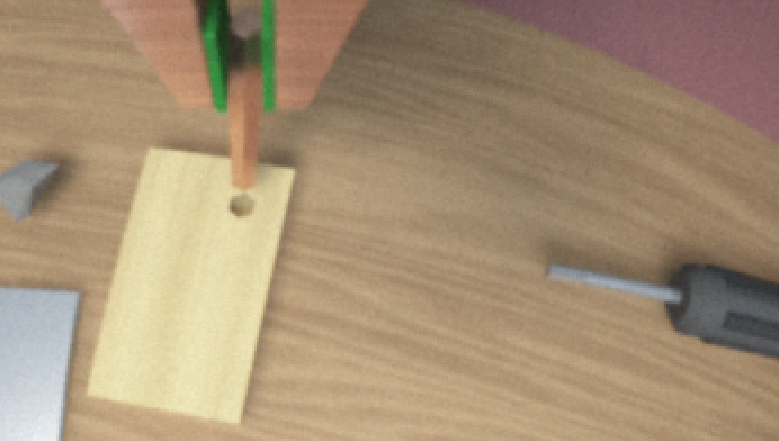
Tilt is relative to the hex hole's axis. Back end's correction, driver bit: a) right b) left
b
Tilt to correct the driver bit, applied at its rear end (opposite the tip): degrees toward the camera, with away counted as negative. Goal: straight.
2°
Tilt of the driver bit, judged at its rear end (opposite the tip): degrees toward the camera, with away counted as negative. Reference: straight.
-2°
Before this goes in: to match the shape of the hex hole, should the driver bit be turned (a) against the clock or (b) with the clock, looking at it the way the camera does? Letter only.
b
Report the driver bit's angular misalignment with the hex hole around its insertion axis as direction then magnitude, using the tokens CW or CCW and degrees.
CCW 11
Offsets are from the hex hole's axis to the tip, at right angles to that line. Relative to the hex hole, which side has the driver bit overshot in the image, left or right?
Right
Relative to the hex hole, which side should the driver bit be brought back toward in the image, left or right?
Left
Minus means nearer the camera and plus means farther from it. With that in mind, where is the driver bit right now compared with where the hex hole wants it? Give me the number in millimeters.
+3.1 mm
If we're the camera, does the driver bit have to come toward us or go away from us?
toward us
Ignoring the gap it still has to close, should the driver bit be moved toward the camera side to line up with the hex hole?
Yes
